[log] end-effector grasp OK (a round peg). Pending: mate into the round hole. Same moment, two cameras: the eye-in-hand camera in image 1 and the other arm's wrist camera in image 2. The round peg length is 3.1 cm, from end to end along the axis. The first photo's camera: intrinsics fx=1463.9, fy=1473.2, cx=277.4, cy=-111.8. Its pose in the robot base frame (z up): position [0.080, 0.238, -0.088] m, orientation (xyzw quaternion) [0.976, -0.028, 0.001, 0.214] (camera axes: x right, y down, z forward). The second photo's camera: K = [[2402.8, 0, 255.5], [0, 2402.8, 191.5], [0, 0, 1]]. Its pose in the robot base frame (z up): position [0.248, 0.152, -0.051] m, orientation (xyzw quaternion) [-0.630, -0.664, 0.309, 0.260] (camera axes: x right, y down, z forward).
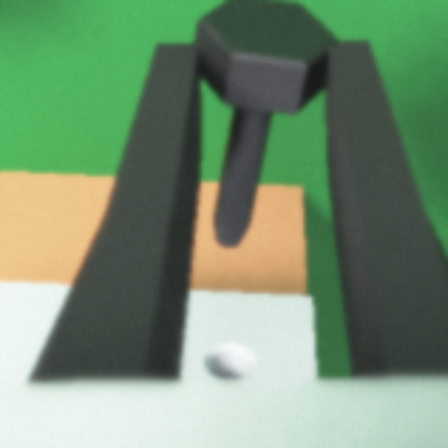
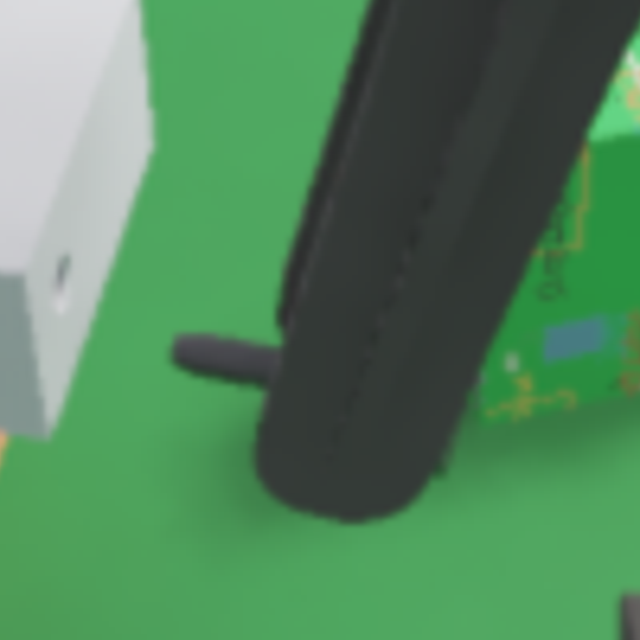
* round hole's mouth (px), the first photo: (230, 362)
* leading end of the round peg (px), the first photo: (227, 239)
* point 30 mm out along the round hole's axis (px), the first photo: (244, 159)
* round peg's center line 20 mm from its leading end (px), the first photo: (253, 106)
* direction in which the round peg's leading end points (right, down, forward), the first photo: [-0.17, 0.90, 0.41]
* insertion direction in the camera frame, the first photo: [-0.07, 0.91, 0.42]
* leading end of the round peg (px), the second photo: (174, 349)
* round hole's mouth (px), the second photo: (63, 283)
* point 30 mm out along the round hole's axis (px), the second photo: (343, 314)
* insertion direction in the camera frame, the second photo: [-0.98, -0.10, 0.17]
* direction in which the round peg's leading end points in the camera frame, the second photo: [-0.96, -0.17, 0.24]
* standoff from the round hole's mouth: 11.2 mm
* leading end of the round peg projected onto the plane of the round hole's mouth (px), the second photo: (73, 338)
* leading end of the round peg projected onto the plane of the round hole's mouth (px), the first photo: (223, 310)
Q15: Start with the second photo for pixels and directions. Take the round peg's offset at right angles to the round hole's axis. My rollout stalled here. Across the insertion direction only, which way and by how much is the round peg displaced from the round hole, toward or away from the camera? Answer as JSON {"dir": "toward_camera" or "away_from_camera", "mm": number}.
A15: {"dir": "away_from_camera", "mm": 7.5}
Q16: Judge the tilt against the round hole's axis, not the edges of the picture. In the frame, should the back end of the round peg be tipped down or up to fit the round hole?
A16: up
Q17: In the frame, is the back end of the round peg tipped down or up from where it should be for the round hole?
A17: down
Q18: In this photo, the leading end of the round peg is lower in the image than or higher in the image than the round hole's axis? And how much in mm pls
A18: 5.7 mm lower
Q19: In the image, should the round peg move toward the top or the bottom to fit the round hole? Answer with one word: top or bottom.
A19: top
